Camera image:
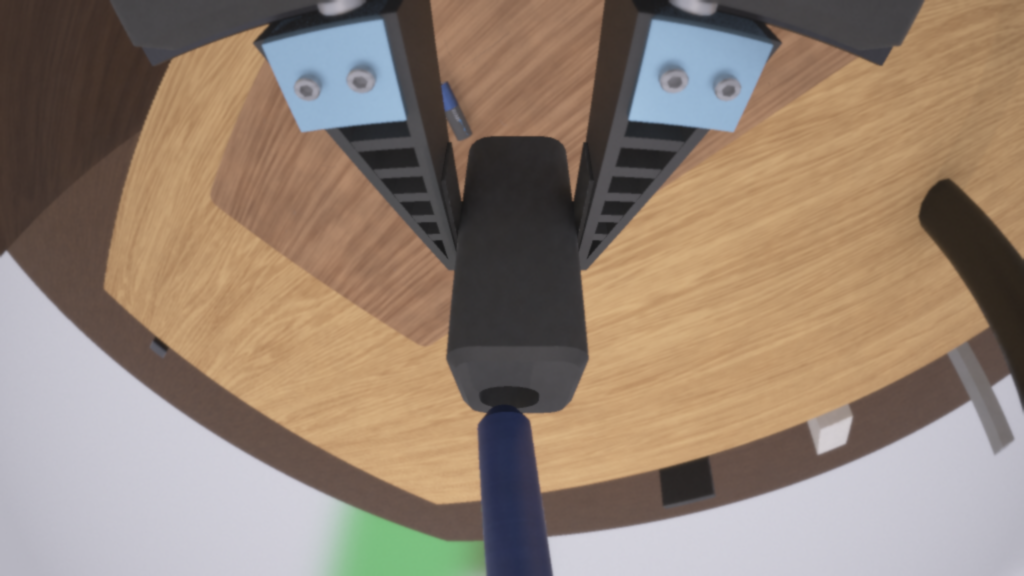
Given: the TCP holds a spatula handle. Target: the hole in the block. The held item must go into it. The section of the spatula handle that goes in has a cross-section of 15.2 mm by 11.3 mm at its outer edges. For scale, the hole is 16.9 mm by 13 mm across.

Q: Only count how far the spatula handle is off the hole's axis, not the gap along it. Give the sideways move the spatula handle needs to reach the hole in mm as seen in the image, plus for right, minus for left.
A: +1.3 mm

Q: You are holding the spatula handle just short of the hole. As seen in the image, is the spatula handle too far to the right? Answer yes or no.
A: No

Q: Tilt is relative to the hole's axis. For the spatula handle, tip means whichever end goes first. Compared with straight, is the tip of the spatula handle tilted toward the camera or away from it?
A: The tip is tilted 20° away from the camera.

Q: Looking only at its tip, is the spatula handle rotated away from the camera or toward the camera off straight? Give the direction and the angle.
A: Away from the camera, 20°

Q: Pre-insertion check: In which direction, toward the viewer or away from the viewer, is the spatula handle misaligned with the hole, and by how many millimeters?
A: Away from the viewer, 2.4 mm

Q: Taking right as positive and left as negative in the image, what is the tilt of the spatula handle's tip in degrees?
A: -5°
